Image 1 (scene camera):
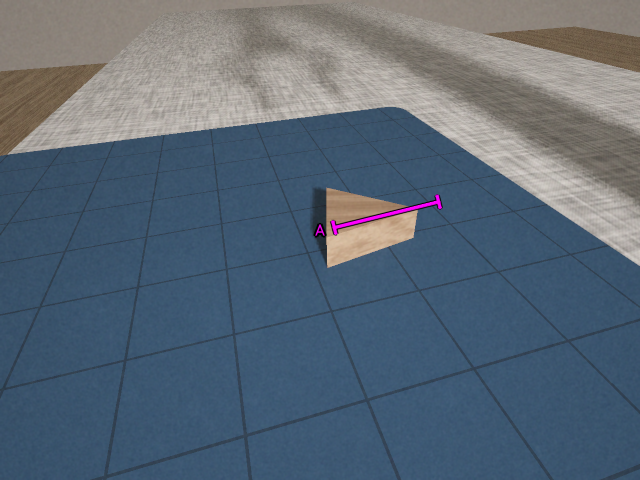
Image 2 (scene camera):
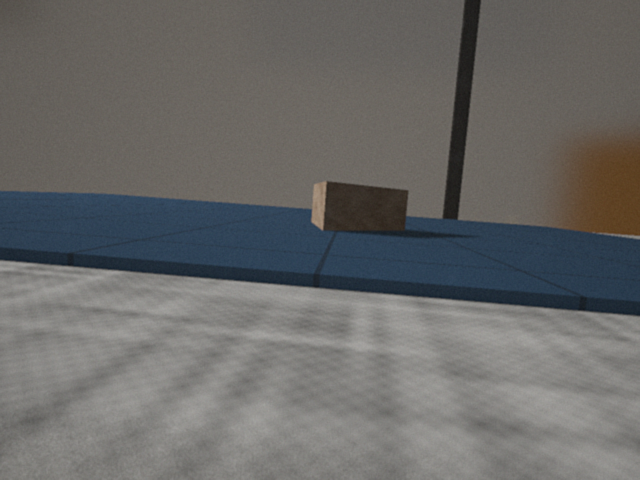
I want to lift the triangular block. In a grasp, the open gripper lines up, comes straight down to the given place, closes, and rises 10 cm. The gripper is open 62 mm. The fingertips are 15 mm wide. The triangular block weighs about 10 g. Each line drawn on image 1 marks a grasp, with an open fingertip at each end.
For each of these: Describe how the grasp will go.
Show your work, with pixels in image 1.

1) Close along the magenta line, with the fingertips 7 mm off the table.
Open fingertips: (334, 227) and (438, 201)
Way in: a finger hits the triangular block at (327, 220).
Answer: A finger hits the triangular block on the way in.
